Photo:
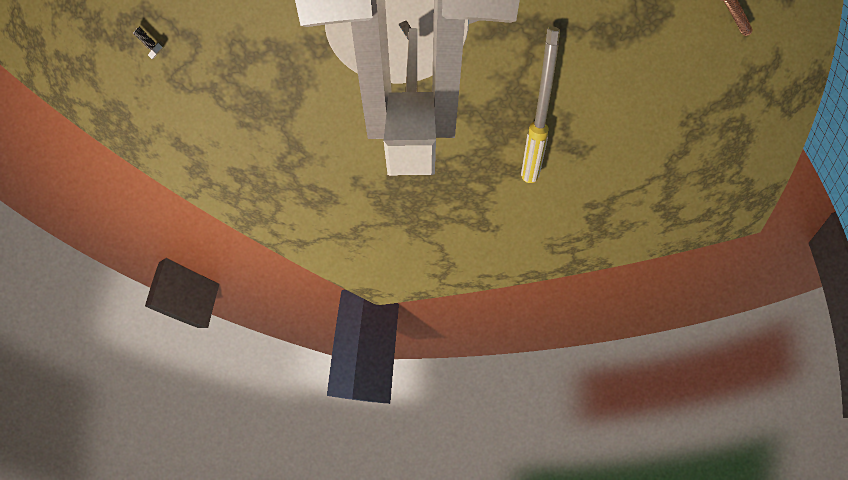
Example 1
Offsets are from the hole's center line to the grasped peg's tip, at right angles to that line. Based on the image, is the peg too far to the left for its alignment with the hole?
No

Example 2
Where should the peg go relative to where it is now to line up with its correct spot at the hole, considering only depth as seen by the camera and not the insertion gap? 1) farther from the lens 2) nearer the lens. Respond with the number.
2

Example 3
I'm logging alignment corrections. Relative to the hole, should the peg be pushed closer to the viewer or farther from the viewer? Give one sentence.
It should be pushed closer to the viewer.

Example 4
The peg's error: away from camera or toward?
Away from the camera.

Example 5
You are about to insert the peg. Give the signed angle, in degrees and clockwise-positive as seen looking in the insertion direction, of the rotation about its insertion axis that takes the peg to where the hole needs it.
-27°
